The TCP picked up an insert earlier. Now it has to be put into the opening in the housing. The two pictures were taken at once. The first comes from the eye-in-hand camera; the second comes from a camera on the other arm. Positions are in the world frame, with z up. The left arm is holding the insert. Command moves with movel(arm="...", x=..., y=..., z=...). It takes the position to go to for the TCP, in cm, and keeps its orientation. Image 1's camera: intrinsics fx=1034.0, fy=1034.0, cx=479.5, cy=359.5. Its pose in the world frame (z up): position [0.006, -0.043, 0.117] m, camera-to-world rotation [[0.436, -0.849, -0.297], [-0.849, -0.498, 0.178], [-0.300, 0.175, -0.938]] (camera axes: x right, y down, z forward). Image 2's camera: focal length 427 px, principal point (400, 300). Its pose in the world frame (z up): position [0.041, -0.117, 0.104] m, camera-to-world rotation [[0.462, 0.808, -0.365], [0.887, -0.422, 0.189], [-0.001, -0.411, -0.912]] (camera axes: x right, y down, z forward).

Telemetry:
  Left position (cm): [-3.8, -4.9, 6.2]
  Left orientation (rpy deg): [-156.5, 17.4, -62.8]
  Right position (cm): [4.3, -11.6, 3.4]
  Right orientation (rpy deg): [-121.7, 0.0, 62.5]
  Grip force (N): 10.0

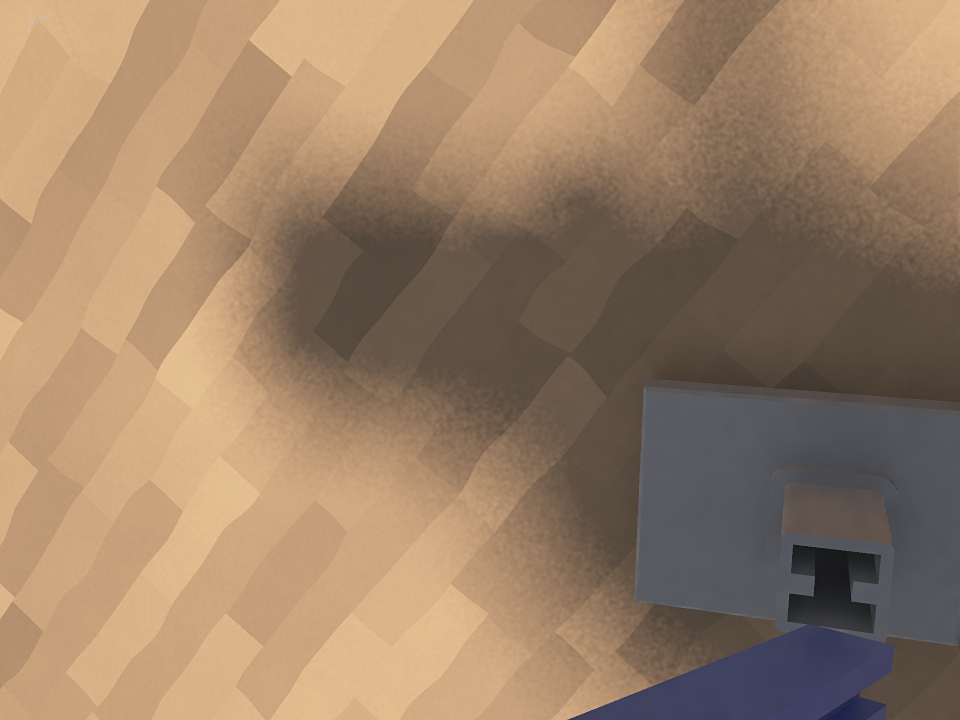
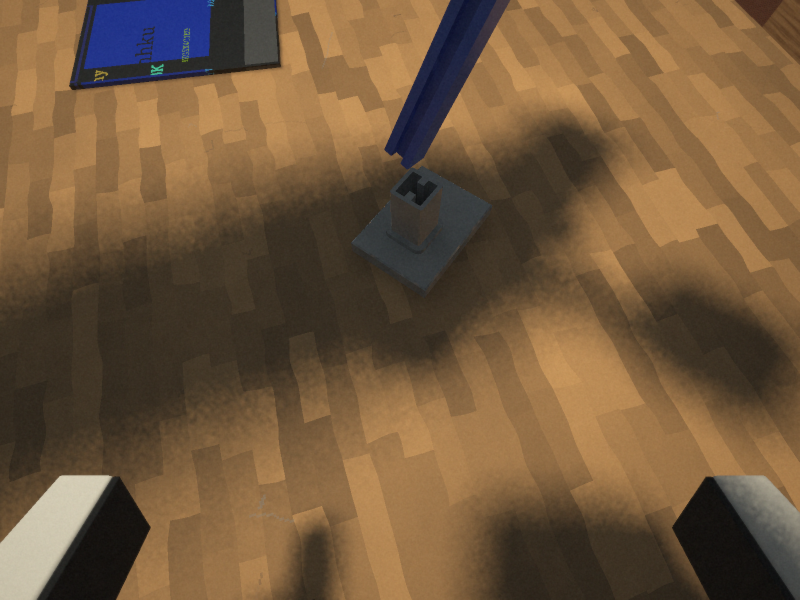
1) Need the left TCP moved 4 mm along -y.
movel(arm="left", x=-3.8, y=-5.3, z=6.2)
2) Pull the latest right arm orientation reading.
[-121.7, 0.0, 62.5]
